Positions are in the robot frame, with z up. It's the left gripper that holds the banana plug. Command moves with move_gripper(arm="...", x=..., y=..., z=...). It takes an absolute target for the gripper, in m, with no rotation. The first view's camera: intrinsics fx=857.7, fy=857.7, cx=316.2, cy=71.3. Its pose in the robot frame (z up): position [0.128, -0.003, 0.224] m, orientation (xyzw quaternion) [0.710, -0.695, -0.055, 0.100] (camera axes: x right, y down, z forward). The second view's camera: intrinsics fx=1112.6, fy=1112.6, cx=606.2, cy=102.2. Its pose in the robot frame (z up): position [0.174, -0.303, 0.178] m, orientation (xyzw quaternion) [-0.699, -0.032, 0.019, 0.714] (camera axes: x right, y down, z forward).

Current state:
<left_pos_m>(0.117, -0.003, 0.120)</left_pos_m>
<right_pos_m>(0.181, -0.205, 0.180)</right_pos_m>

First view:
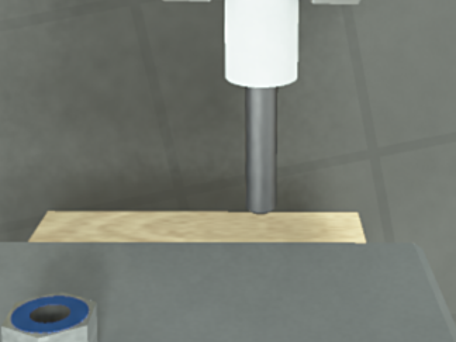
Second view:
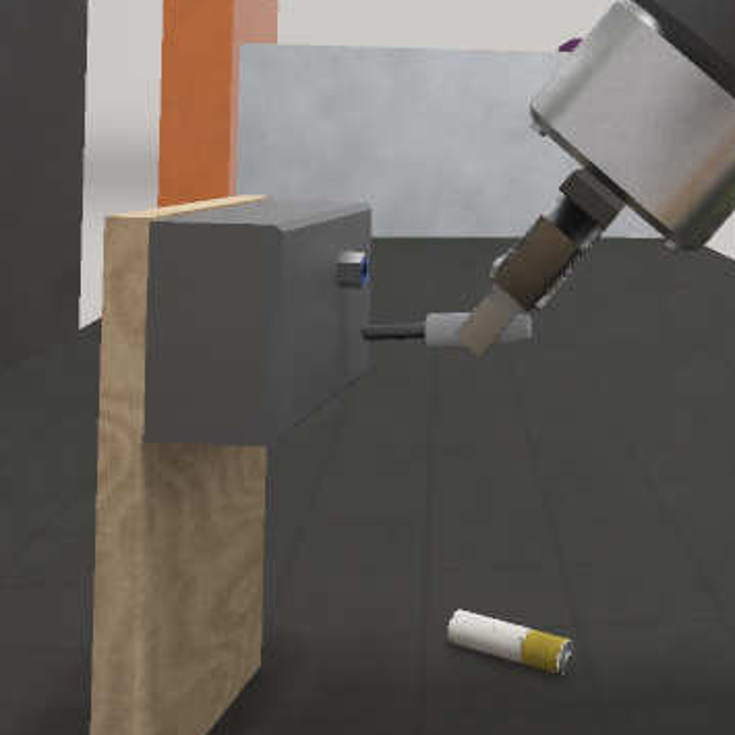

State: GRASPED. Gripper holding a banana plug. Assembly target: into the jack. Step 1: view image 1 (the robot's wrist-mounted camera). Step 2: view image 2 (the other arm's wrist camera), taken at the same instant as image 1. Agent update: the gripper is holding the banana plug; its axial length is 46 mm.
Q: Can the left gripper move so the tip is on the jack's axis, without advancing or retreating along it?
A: move_gripper(arm="left", x=0.117, y=0.021, z=0.134)
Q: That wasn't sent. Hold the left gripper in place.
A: move_gripper(arm="left", x=0.117, y=-0.003, z=0.120)
